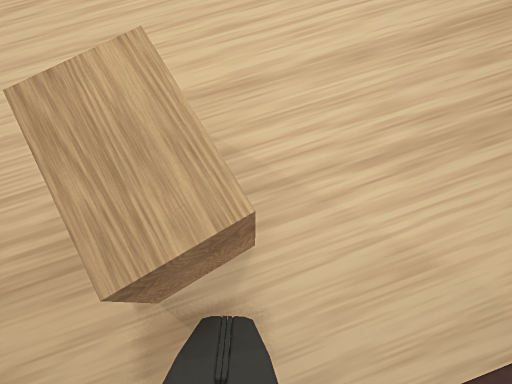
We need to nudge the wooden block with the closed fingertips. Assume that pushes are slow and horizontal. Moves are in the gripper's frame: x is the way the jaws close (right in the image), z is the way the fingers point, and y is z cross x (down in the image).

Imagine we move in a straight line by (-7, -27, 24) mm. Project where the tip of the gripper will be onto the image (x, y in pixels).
(213, 225)

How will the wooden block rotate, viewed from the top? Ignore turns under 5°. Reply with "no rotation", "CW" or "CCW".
CCW
